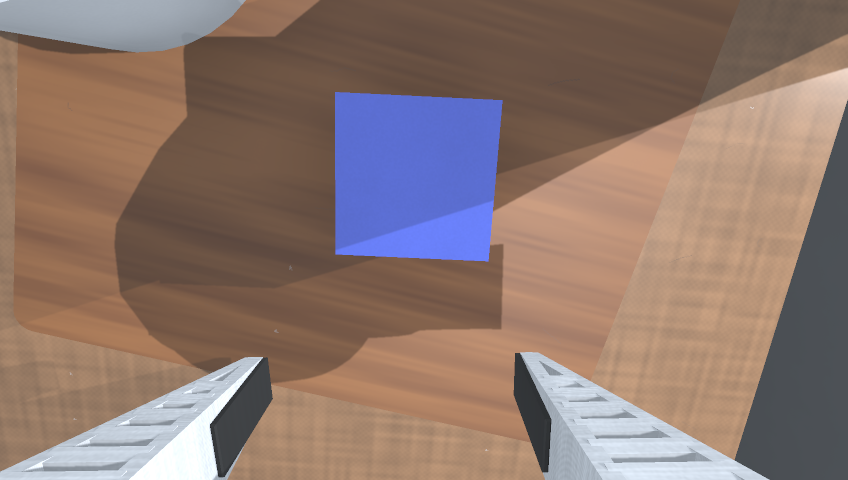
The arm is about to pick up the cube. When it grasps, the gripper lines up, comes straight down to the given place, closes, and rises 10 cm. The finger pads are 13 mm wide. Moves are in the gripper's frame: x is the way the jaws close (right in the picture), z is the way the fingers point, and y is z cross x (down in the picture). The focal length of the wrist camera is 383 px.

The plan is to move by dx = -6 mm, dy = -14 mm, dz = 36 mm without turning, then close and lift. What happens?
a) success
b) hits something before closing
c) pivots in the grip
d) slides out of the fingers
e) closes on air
e

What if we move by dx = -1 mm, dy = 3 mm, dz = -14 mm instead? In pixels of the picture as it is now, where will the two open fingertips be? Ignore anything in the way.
(243, 424) and (521, 419)

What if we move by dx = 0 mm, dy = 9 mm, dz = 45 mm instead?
(318, 333) and (487, 330)

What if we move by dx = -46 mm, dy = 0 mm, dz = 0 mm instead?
(102, 380) and (344, 376)
